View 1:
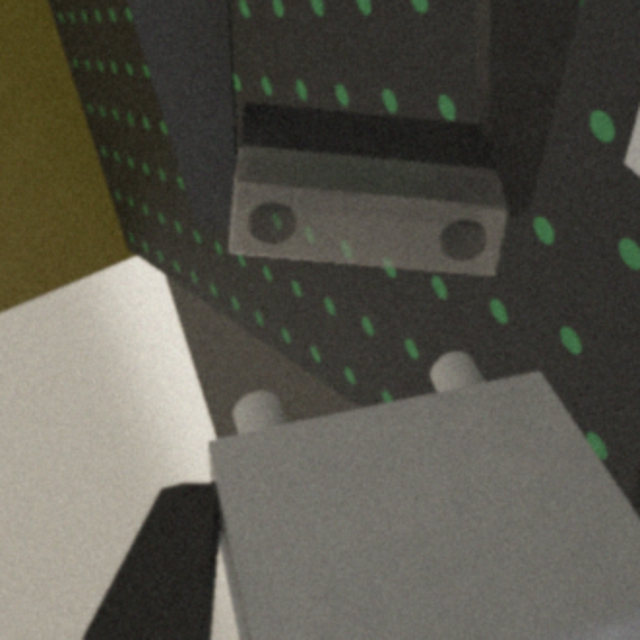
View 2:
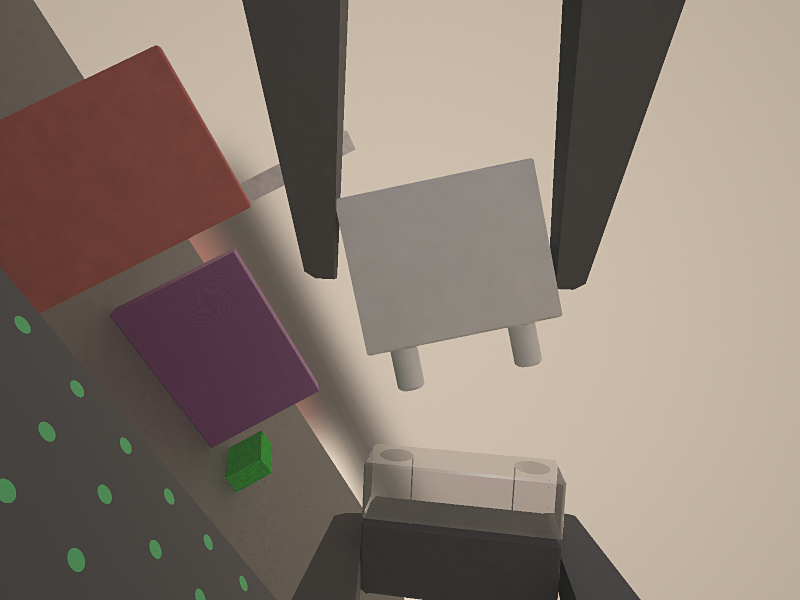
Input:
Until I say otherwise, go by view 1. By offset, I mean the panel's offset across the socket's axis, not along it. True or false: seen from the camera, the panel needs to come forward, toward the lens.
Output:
True
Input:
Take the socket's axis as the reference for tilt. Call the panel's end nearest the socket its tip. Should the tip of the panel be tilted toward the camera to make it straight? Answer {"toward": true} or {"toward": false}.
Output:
{"toward": false}
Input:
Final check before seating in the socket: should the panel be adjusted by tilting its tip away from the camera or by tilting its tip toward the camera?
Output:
It should be adjusted by tilting its tip 2° away from the camera.
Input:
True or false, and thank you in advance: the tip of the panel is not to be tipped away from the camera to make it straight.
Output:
False
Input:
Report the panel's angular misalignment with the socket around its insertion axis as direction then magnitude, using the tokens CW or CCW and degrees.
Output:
CCW 8
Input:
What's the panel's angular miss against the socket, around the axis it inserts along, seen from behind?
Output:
8 degrees counterclockwise
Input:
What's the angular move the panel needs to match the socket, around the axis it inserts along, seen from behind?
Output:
8 degrees clockwise
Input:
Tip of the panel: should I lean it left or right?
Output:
Right.
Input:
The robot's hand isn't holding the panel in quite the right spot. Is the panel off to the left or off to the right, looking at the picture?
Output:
It's off to the left.
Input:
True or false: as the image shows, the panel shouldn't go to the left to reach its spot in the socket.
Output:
True
